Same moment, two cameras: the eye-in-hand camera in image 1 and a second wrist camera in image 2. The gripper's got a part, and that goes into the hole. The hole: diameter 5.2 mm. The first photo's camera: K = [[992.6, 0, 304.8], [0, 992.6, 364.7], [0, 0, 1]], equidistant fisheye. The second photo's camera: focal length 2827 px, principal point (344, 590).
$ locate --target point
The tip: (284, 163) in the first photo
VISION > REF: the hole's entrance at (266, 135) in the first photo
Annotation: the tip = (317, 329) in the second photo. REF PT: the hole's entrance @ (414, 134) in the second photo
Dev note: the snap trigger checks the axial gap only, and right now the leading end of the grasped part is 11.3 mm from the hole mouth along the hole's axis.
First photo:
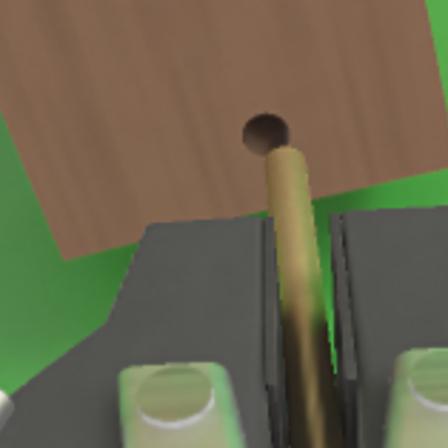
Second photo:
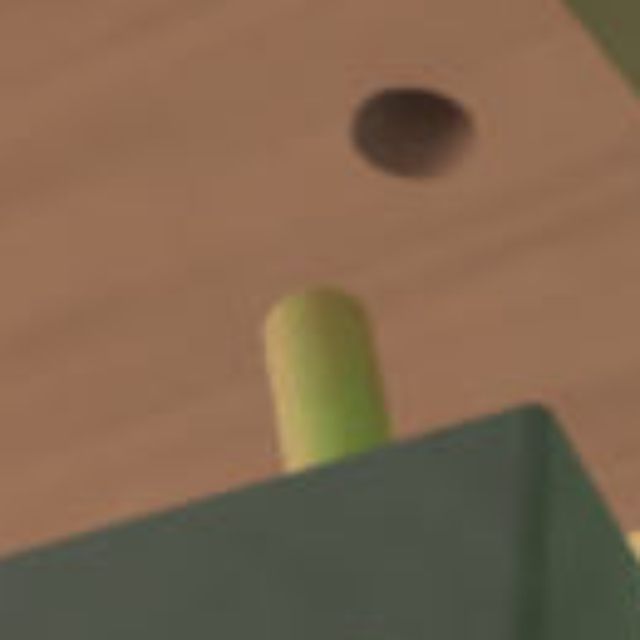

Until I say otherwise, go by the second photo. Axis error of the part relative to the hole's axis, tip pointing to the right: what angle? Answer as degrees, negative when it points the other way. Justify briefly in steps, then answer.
Tip at (317, 329)
10 mm back along its center line: (352, 516)
If it were straight, that would be at (283, 544)
The difference has a component of 63.5 px to the right
At about 28.58 px/mm, that's 63.5 / 28.58 = 2.2 mm
Its rear end leans asin(2.2 / 10) = 13° that way, so its tip points to the left
Answer: -13
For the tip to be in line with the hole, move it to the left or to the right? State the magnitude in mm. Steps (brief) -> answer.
Tip at (317, 329), hole at (414, 134)
Gap along the axis ≈ 11.3 mm
Pushed straight in, it lands at (351, 113)
Its miss has a component of 64.8 px to the left
Scale that way ≈ 25.23 px/mm
Offset = 64.8 / 25.23 = 2.6 mm
Answer: right, 2.6 mm
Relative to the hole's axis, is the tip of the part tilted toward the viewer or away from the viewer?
away
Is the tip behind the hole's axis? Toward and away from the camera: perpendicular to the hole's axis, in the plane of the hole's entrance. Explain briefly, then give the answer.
The second photo: tip at (317, 329), hole at (414, 134)
The first photo: tip at (284, 163), hole at (266, 135)
Let g be the gap along the axis, d the offset away from the second photo's camera, and s the offset to the right in the second photo
s ≈ -2.6 mm
In the second photo it looks 7.6 mm out along the axis: 0.71 g + 0.7 d + 0.01 s = 7.6
In the first photo it looks 1.7 mm across the axis (right is positive): -0.89 d - 0.45 s = 1.7
Solving: g = 11.3 mm, d = -0.6 mm
Answer: no
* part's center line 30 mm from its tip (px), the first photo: (314, 423)
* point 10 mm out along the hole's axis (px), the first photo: (266, 176)
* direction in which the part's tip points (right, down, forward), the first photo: [-0.09, -0.79, 0.60]
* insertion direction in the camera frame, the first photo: [-0.04, -0.60, 0.80]
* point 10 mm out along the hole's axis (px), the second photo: (387, 324)
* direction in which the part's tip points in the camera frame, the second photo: [-0.13, -0.71, 0.69]
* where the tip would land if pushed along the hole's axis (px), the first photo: (282, 117)
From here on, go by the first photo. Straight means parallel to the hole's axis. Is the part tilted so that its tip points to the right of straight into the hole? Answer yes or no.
no
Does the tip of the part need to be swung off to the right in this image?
Yes.
